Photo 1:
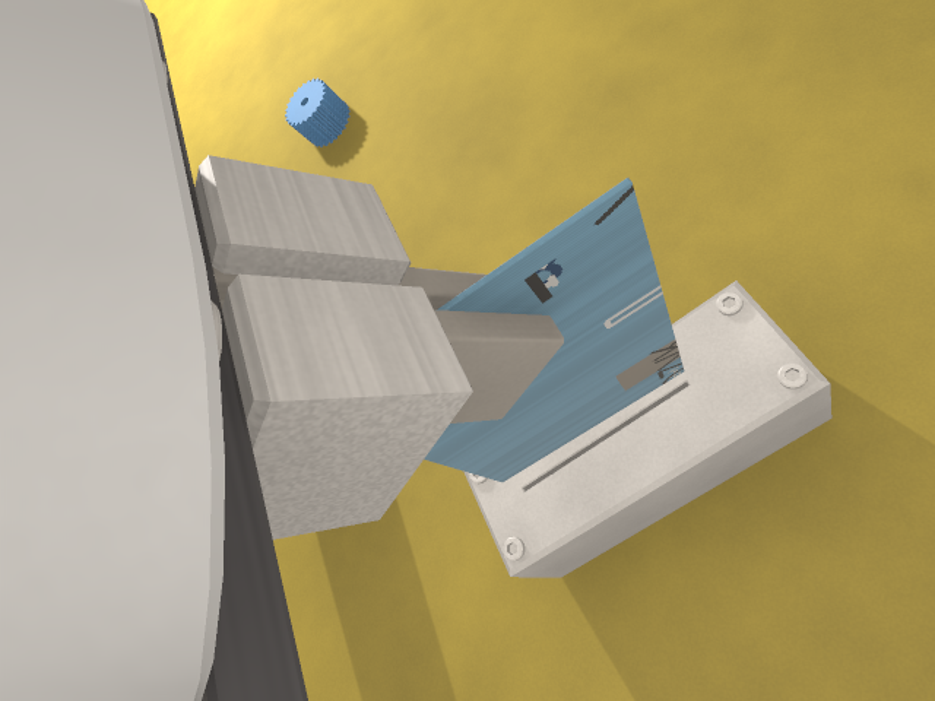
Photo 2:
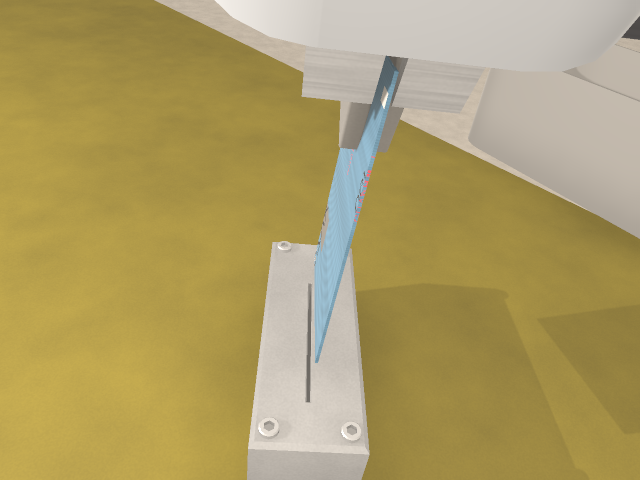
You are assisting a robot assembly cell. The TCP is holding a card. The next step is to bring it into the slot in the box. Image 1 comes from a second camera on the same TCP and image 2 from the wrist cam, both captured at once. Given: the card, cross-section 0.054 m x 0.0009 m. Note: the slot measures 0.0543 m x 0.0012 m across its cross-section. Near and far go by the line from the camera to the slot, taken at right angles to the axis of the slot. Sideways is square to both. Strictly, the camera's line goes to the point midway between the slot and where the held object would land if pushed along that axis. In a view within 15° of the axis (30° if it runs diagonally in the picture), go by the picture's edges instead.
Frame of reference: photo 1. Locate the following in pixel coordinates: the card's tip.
(589, 427)
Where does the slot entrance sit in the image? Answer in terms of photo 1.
(601, 438)
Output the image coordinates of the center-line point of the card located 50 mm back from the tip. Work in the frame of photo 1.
(531, 377)
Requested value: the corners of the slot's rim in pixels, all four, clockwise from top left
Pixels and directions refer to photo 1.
(525, 485), (682, 383), (685, 387), (527, 489)
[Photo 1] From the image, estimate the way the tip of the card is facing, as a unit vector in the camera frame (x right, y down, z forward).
[0.39, 0.30, 0.87]
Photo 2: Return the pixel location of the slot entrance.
(309, 335)
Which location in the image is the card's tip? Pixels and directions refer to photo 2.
(315, 304)
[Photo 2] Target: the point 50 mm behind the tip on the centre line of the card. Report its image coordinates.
(348, 173)
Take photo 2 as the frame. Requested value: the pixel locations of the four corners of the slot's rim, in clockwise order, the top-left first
(308, 284), (311, 285), (310, 398), (306, 398)
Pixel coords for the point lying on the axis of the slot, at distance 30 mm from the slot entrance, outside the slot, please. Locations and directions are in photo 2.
(318, 272)
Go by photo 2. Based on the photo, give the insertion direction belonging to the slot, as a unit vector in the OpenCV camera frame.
[-0.12, 0.79, 0.61]
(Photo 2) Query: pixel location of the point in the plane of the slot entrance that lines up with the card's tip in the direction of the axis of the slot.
(311, 332)
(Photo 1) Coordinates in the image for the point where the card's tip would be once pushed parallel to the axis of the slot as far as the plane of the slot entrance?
(607, 438)
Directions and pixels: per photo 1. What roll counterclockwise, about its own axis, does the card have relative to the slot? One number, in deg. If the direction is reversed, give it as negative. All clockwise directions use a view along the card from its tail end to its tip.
0
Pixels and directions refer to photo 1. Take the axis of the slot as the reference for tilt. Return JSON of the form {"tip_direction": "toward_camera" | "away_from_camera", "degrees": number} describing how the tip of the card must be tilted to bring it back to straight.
{"tip_direction": "toward_camera", "degrees": 7}
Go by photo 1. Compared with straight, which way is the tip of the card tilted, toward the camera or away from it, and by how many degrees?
Away from the camera, 7°
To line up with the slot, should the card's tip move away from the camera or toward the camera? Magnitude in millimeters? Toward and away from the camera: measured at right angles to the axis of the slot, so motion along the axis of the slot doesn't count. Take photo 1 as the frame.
away, 1.3 mm
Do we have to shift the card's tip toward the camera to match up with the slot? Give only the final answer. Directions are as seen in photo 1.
no
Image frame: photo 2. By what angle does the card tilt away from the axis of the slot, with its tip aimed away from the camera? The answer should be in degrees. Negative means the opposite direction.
-6
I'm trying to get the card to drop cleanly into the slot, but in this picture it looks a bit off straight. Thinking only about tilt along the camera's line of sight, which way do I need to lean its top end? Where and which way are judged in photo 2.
Toward the camera
